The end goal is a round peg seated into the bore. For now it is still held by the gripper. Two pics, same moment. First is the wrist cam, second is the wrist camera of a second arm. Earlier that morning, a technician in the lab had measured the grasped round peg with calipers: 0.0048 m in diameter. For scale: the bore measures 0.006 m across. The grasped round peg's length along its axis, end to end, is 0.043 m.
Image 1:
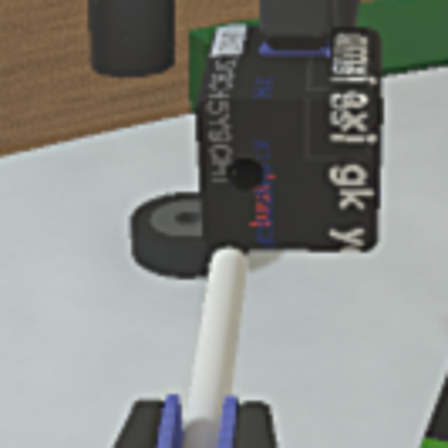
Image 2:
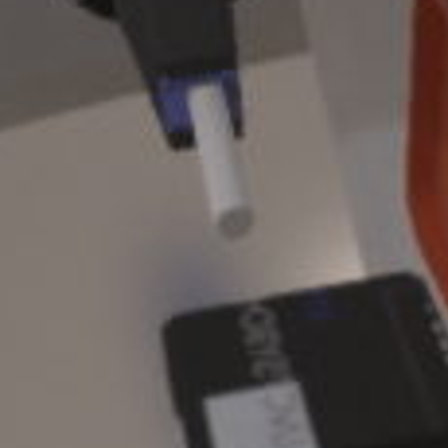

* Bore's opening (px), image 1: x=245, y=174
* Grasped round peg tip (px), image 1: x=230, y=261
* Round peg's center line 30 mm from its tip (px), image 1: x=207, y=420
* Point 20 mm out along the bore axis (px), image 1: x=233, y=251
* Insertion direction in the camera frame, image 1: [0.01, -0.73, 0.68]
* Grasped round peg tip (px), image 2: x=234, y=223
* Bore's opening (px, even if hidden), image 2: x=292, y=347
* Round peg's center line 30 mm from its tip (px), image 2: x=208, y=107
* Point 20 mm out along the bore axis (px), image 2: x=262, y=243
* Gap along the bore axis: 0.0257 m
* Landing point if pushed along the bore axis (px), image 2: x=269, y=353
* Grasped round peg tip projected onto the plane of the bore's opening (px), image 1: x=245, y=160
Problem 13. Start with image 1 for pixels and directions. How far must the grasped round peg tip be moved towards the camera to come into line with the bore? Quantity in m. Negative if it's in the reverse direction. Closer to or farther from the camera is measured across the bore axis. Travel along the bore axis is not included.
-0.0025
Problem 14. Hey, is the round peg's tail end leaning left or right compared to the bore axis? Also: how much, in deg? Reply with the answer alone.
0.0°
